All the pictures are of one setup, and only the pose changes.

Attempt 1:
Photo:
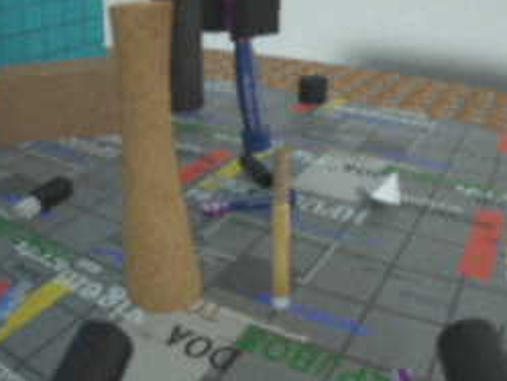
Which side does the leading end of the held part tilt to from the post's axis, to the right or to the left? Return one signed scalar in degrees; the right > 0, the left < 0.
7.9
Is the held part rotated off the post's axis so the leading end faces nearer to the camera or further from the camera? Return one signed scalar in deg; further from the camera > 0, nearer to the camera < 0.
2.3
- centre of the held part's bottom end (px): (257, 148)
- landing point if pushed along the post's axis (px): (257, 150)

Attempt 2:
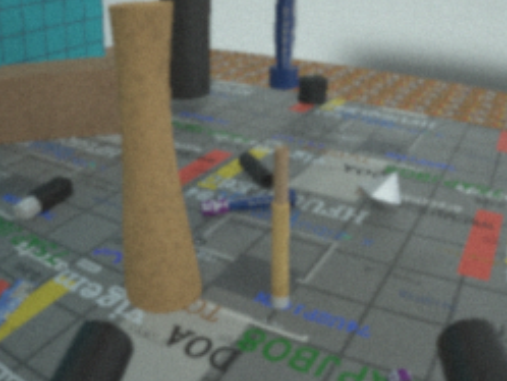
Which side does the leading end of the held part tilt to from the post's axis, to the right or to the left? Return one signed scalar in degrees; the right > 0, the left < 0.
0.0
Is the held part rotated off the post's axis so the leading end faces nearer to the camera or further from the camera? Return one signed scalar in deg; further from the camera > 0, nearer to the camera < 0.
0.0
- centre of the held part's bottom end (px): (283, 86)
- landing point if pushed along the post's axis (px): (281, 148)

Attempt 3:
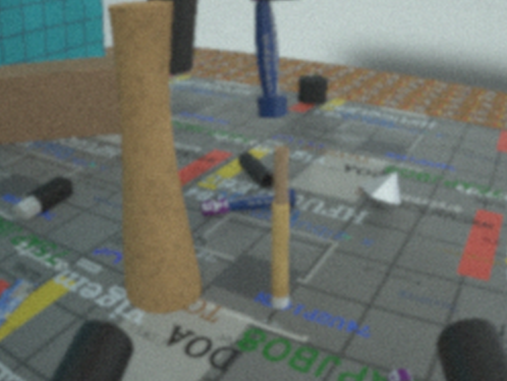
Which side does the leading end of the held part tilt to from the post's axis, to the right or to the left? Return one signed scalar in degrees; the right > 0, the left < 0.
6.6
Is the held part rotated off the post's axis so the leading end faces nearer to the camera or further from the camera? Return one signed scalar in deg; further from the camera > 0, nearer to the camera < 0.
-6.2
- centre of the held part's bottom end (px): (273, 115)
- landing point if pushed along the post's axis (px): (272, 151)

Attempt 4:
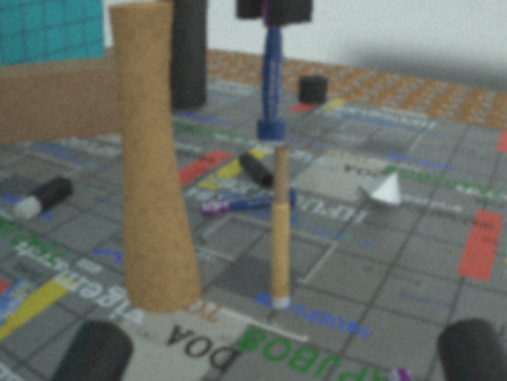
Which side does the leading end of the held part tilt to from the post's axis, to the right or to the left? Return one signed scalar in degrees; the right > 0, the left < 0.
-0.5
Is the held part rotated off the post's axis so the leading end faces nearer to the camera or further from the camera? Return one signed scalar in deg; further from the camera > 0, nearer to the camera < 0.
-6.5
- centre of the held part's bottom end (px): (270, 138)
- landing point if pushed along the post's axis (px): (270, 148)

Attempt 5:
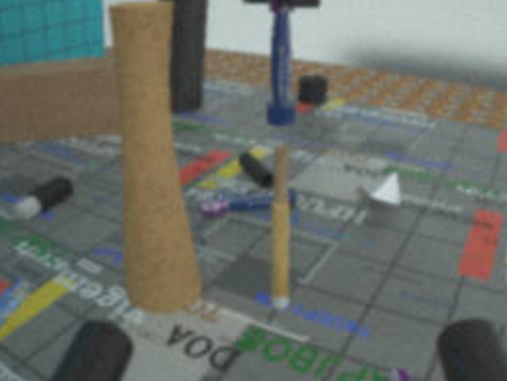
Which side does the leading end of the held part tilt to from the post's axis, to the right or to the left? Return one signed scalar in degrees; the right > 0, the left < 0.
1.5
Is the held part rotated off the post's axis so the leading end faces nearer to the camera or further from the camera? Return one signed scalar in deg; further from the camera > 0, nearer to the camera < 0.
-1.4
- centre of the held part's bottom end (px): (281, 122)
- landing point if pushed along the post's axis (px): (280, 145)
